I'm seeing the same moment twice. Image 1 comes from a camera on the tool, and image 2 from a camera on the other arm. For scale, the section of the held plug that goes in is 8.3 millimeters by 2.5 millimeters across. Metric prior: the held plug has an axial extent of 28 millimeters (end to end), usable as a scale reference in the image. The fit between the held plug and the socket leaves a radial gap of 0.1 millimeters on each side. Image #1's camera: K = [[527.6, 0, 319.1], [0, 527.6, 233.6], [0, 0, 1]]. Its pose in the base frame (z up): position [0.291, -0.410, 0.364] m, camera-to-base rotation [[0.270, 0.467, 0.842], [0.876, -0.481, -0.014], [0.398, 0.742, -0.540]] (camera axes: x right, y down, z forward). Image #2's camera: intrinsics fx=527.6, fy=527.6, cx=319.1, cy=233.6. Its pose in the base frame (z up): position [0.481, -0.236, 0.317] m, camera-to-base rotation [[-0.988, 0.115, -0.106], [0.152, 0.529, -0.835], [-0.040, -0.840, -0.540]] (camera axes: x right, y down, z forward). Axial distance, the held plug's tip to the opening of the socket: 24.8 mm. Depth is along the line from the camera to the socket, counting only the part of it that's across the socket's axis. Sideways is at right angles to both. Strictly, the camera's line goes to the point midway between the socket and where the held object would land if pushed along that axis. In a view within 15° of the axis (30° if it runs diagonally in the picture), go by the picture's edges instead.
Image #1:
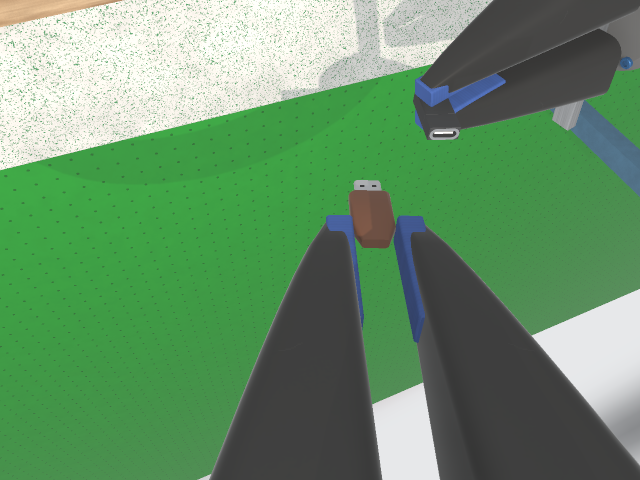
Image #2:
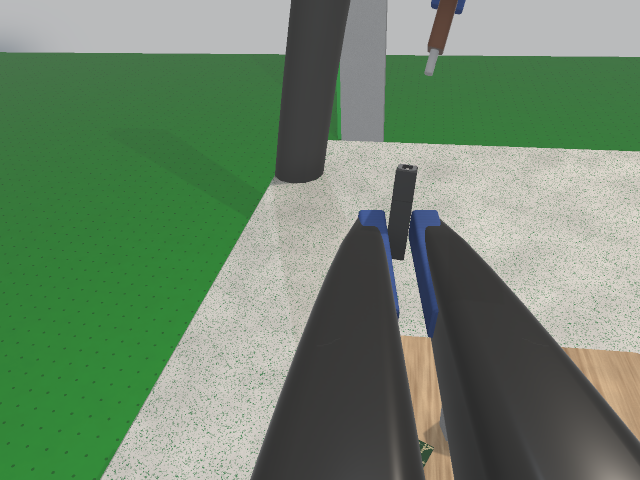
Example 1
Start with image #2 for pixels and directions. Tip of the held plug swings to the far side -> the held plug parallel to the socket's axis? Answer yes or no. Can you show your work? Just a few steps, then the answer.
Tip at (428, 74)
20 mm back along its center line: (447, 6)
If it were straight, that would be at (438, 3)
The difference has a component of 1.0 px to the far side
At about 0.54 px/mm, that's 1.0 / 0.54 = 1.9 mm
Its back end leans asin(1.9 / 20) = 5° that way, so its tip points to the near side
Final answer: yes
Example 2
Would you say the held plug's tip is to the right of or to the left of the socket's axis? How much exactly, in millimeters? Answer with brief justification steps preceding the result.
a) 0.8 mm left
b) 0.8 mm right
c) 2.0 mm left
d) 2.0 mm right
Tip at (428, 74), socket at (407, 167)
Gap along the axis ≈ 24.8 mm
Pushed straight in, it lands at (416, 154)
Its miss has a component of 7.0 px right
Scale that way ≈ 3.47 px/mm
Offset = 7.0 / 3.47 = 2.0 mm
Final answer: d
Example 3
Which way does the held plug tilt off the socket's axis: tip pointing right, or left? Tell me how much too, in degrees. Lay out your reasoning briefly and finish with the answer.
Tip at (428, 74)
20 mm back along its center line: (447, 6)
If it were straight, that would be at (438, 3)
The difference has a component of 9.2 px right
At about 3.42 px/mm, that's 9.2 / 3.42 = 2.7 mm
Its back end leans asin(2.7 / 20) = 8° that way, so its tip points left
Final answer: left, 8 degrees
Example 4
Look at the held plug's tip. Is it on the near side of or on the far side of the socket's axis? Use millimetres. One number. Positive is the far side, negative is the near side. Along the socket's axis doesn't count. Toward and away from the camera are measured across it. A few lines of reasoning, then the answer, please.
Image #2: tip at (428, 74), socket at (407, 167)
Image #1: tip at (366, 183), socket at (444, 134)
Let g be the gap along the axis, d the offset away from image #2's camera, and s the offset to the right in image #2
s ≈ 2.0 mm
In image #2 it looks 28.8 mm out along the axis: 0.99 g + 0.13 d = 28.8
In image #1 it looks -26.9 mm across the axis (right is positive): -0.88 d + 0.47 s = -26.9
Solving: g = 24.9 mm, d = 31.6 mm
Final answer: 31.6
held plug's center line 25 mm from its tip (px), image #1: (374, 235)
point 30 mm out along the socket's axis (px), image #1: (469, 194)
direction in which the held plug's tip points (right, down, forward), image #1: [-0.02, -0.65, 0.76]
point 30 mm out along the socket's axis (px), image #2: (424, 47)
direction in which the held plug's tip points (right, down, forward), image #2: [-0.24, 0.95, 0.21]
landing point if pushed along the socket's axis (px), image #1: (355, 133)
